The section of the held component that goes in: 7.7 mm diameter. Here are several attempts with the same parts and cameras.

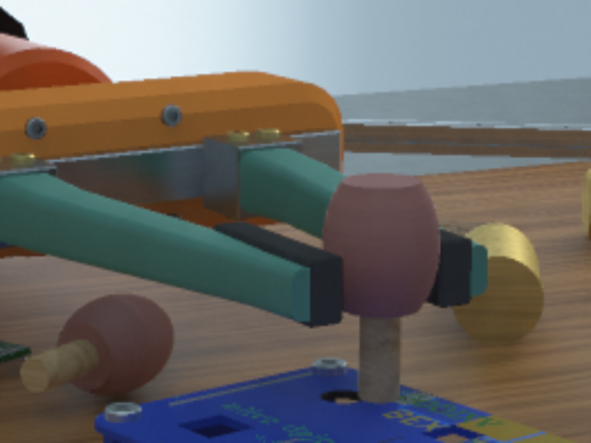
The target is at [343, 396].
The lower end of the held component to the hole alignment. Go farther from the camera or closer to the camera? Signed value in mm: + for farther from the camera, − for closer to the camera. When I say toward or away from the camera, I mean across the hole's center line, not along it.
1

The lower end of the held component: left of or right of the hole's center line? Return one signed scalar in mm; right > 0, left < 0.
7

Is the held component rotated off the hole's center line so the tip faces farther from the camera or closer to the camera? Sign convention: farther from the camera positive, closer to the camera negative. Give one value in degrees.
0

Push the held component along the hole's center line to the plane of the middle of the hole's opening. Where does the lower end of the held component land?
[379, 398]

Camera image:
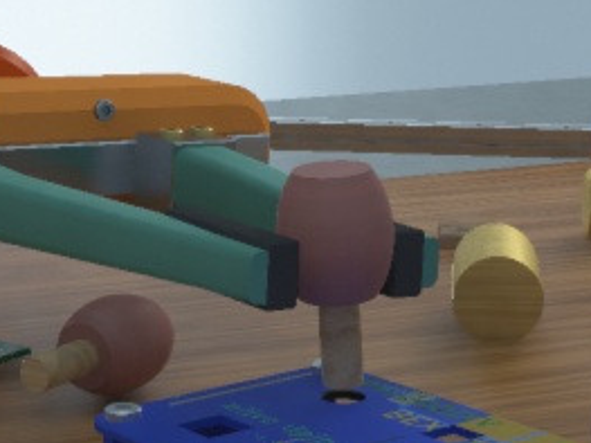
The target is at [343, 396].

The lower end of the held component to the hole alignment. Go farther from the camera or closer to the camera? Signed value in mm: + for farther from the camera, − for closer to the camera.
0

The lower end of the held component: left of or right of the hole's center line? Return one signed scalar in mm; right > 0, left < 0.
0

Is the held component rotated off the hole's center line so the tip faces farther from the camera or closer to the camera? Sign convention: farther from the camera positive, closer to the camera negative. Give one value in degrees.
2

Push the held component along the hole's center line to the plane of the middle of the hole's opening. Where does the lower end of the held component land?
[343, 396]

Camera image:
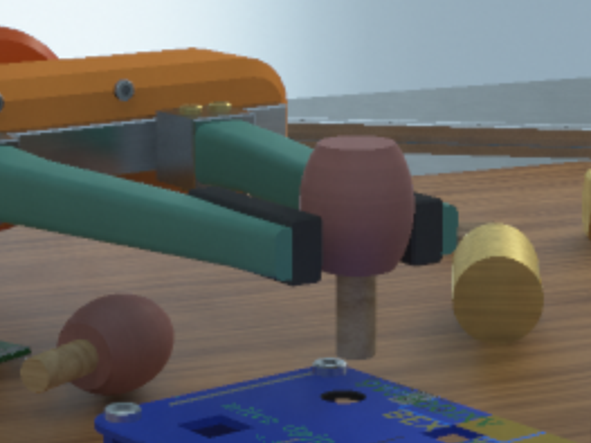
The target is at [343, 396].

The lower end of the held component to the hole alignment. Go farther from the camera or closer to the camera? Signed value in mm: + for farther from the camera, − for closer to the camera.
-11

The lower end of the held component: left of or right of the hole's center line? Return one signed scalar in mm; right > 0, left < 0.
2

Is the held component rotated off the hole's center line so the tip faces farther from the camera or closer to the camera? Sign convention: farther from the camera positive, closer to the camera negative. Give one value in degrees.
1

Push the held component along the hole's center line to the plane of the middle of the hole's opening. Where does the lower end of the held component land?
[355, 380]
